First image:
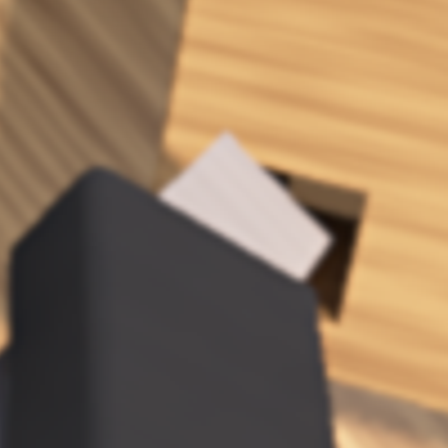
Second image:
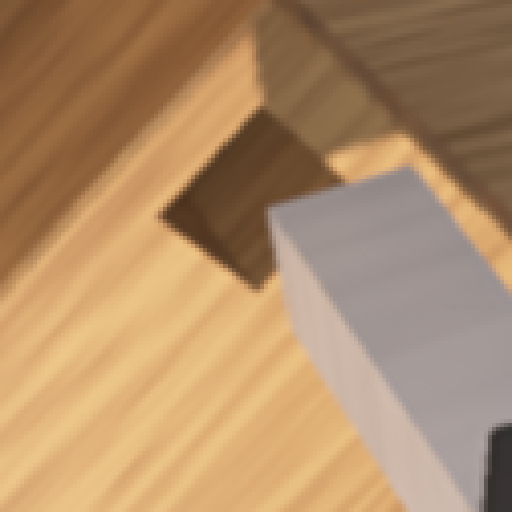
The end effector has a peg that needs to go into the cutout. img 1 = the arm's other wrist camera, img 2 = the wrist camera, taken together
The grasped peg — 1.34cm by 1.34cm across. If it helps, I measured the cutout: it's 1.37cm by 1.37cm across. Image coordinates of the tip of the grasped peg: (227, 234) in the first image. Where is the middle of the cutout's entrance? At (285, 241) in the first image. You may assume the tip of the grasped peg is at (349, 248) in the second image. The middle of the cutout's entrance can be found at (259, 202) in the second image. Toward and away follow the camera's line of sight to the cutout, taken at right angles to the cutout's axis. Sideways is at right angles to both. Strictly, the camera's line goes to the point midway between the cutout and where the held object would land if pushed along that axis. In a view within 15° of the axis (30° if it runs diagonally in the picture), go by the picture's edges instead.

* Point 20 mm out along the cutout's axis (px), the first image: (225, 311)
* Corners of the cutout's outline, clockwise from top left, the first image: (230, 156), (369, 192), (339, 325), (205, 288)
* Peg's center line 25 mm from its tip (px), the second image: (474, 424)
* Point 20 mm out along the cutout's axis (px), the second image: (350, 326)
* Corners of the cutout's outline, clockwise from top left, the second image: (260, 103), (356, 189), (257, 293), (155, 217)
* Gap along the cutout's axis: 9.7 mm
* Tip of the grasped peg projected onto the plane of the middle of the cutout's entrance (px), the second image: (306, 191)
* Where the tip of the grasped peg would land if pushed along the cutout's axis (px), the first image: (255, 204)
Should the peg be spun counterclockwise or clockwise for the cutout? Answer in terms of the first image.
Counterclockwise
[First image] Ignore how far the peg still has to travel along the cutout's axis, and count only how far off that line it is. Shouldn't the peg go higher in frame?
No
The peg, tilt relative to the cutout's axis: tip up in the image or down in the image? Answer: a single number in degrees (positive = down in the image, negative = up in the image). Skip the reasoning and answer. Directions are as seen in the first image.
1.1
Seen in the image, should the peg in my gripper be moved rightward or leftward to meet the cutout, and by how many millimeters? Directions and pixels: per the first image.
Rightward, 3.1 mm
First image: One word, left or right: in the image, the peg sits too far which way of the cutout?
left
